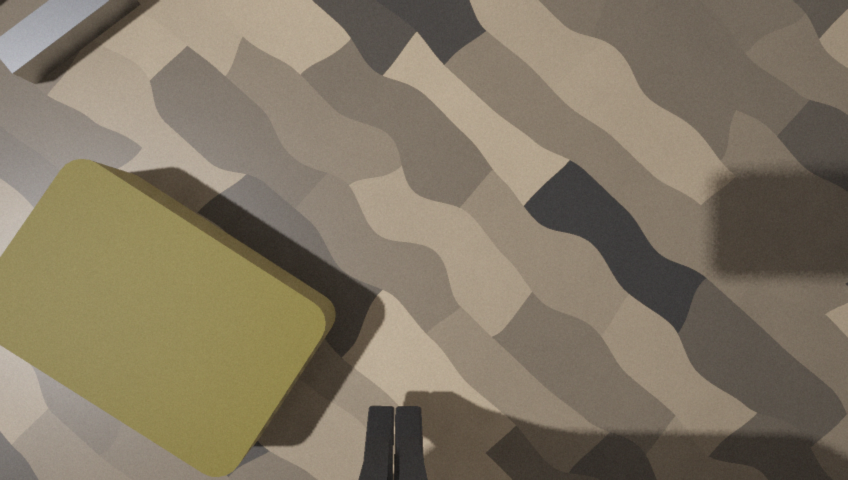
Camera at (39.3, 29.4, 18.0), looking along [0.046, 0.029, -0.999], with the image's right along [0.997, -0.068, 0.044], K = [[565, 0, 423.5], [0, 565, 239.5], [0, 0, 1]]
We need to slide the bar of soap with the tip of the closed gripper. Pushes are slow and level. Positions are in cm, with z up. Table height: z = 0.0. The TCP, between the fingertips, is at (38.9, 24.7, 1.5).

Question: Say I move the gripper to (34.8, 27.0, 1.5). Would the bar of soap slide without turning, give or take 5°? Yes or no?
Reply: Yes

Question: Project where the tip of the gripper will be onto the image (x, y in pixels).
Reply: (247, 352)

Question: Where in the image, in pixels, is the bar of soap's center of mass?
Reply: (167, 313)

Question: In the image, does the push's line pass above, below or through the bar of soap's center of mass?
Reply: Through it
